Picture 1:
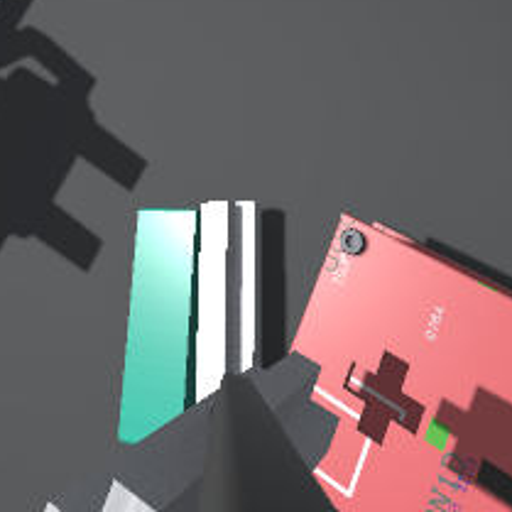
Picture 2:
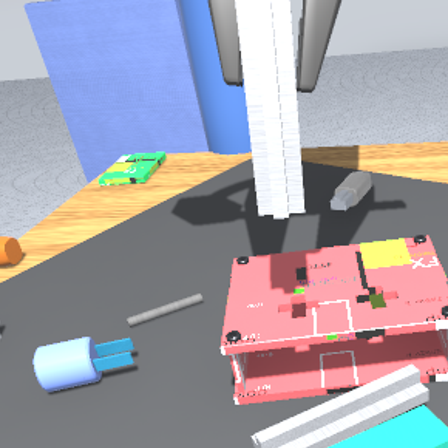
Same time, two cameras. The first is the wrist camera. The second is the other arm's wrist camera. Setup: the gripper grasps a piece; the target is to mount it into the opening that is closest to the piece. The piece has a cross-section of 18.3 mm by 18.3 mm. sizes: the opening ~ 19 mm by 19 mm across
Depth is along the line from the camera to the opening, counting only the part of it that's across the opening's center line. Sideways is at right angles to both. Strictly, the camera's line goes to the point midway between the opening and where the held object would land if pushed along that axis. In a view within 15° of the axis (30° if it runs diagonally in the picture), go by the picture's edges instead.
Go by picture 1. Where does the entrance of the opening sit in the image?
[383, 396]
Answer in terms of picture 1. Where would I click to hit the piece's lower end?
[291, 405]
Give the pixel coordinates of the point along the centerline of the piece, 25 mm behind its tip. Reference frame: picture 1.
[249, 445]
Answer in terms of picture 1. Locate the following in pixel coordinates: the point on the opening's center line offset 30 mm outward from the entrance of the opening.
[343, 412]
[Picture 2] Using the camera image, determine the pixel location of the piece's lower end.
[281, 212]
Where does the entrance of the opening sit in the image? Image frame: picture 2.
[298, 306]
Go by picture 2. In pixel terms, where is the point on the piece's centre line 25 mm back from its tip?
[276, 146]
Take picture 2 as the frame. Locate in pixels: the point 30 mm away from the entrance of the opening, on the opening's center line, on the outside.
[289, 246]
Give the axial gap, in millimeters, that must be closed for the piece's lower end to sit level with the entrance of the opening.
47.8 mm
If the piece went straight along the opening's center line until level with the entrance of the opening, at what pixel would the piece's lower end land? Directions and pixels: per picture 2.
[298, 312]
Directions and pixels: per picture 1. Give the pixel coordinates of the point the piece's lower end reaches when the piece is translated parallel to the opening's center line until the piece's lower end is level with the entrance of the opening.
[364, 383]
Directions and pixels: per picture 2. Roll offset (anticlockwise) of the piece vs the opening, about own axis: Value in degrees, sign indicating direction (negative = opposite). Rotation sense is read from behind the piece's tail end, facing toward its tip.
0.0
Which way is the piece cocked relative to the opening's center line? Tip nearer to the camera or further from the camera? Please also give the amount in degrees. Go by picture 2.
7.7 degrees nearer
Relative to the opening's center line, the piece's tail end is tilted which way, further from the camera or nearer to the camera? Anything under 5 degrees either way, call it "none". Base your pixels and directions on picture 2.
further
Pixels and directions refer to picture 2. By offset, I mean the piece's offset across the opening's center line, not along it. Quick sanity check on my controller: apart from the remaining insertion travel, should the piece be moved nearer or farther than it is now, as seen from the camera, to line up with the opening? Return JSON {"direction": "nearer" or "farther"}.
{"direction": "farther"}
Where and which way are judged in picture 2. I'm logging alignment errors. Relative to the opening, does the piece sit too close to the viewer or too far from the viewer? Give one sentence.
It sits too close to the viewer.
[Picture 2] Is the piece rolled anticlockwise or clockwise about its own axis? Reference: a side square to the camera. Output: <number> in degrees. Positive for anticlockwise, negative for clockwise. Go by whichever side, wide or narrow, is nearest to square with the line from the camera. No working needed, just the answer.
-2.7
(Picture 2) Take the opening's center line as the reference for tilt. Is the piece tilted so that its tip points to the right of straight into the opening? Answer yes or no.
no
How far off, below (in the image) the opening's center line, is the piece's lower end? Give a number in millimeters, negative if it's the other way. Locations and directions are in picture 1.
-3.9
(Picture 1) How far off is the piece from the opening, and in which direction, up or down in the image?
3.9 mm up
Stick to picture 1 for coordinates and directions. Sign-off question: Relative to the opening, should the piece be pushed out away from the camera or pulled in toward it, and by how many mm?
In toward the camera, 3.4 mm
